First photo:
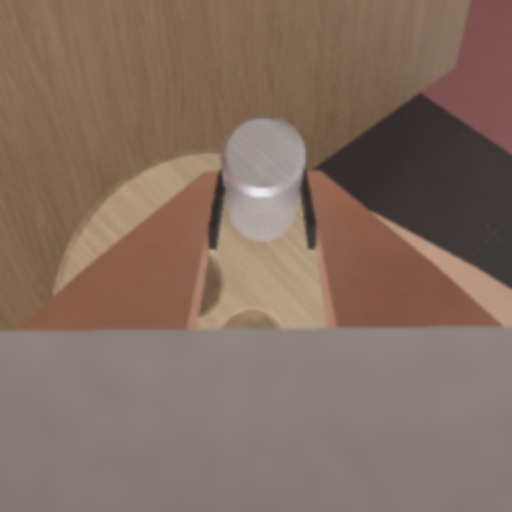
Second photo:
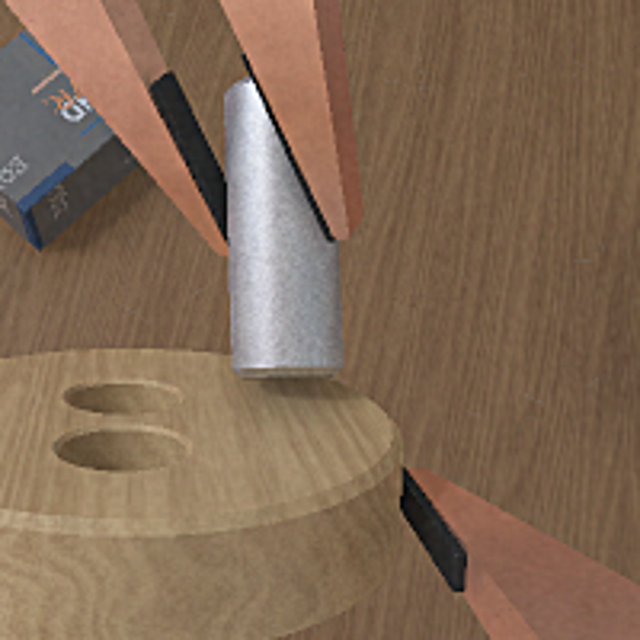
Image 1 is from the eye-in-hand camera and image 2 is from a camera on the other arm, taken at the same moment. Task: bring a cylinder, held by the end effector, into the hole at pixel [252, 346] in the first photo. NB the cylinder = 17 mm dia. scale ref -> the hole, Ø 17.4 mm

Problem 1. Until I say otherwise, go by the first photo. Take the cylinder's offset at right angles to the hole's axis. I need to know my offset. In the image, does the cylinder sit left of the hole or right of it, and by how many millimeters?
Right of it, 1.6 mm

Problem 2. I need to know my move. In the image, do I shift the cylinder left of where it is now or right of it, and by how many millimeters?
Left of it, 1.6 mm

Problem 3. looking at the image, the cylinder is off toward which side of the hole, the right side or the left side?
the right side

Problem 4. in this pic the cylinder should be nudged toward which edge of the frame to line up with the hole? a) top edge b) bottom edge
b

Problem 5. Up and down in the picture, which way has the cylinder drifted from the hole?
Up

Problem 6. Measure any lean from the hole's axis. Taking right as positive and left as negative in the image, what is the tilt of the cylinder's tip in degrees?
13.5°

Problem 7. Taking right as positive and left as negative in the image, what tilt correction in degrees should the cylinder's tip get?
-13.5°

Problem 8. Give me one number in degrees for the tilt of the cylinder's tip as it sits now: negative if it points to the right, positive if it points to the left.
-13.5°

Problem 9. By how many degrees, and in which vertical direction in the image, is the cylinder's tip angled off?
11.5° down

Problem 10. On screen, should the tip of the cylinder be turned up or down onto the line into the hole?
up

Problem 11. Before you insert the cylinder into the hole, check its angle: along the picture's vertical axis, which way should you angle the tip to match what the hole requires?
Up
